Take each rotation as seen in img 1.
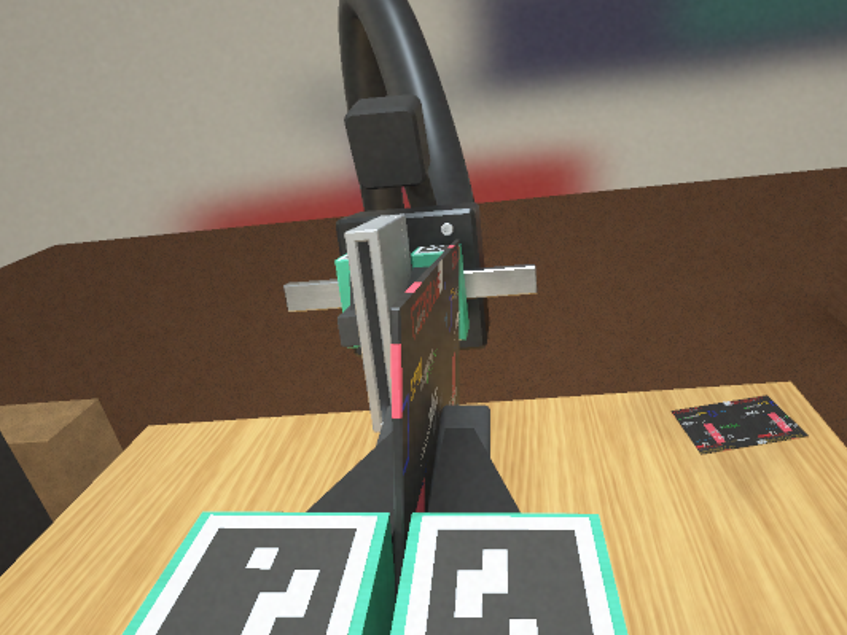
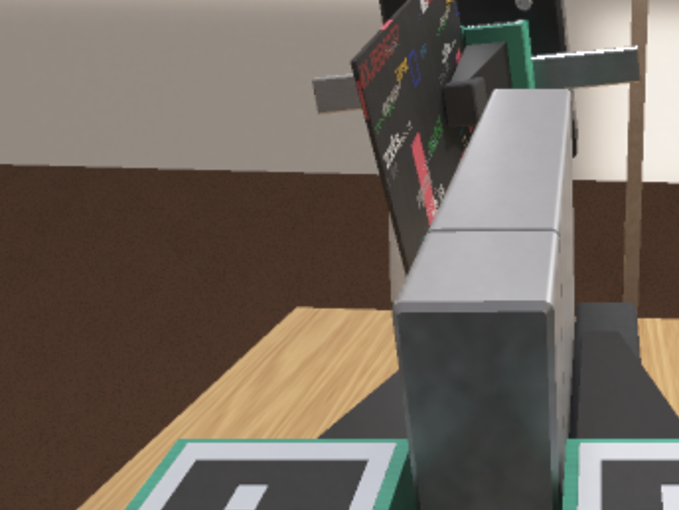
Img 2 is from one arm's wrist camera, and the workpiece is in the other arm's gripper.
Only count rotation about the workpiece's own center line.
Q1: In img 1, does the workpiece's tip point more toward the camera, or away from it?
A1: Away
